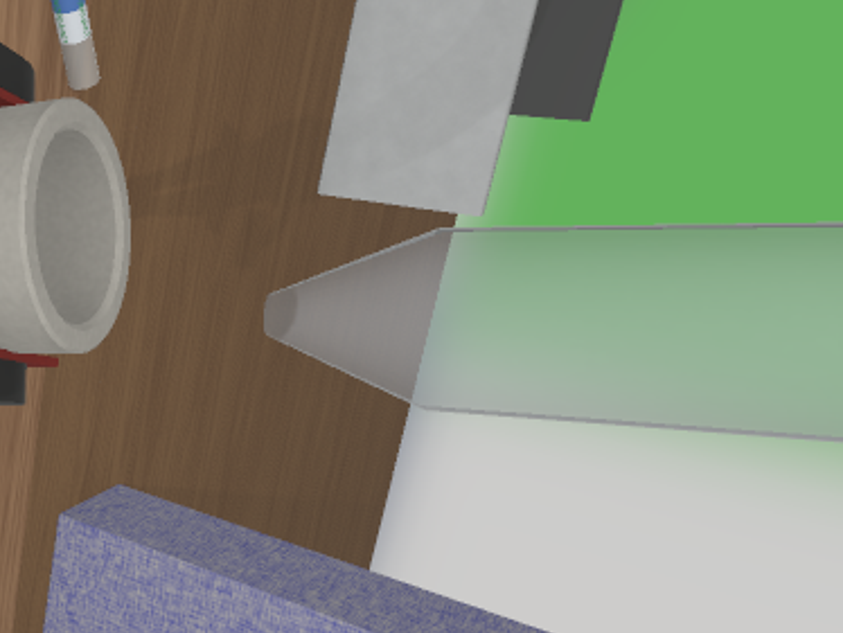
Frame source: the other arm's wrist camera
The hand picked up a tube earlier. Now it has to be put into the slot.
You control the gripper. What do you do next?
Swing the tube's back end 3 degrees up in the image, pivoting on its tip. Shift the tube 9.2 mm up in the image and 1.5 mm toward the camera. Then push it straight in.
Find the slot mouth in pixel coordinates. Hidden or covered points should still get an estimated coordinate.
[83, 227]
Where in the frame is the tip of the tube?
[269, 314]
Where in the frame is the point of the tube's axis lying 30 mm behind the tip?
[657, 327]
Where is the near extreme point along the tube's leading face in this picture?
[263, 315]
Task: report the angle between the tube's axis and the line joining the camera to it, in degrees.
74 degrees
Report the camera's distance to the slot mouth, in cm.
10.4 cm
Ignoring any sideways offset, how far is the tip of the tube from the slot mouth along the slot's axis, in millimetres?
18.2 mm
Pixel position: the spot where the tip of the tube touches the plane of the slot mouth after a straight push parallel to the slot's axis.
[91, 318]
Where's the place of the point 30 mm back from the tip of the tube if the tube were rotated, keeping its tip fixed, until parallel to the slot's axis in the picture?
[659, 307]
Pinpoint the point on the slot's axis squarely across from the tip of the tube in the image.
[264, 214]
